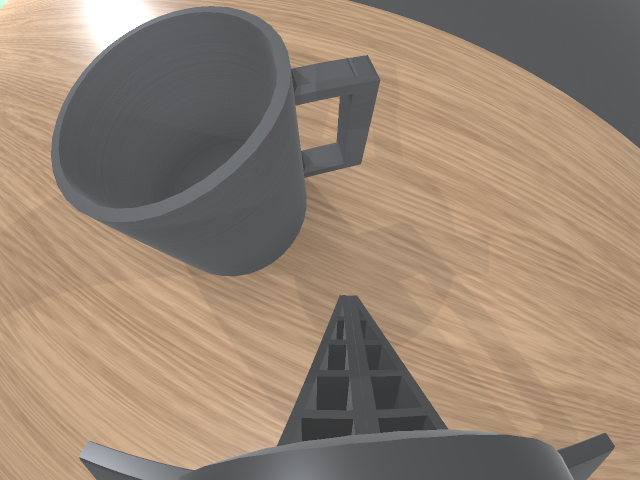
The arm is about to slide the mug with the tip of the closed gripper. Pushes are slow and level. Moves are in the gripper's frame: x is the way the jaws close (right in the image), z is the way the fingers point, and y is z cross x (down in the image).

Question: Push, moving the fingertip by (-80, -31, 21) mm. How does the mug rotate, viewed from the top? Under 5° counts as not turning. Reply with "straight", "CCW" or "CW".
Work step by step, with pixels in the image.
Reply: The push goes from (347, 303) to (172, 212).
In the image, it goes mostly left.
The center of mass is at (222, 165). Projected to the push's height, it's at (230, 178).
The push's line passes below the center of mass.
Pushing left, below the center of mass, turns it clockwise.
Answer: CW
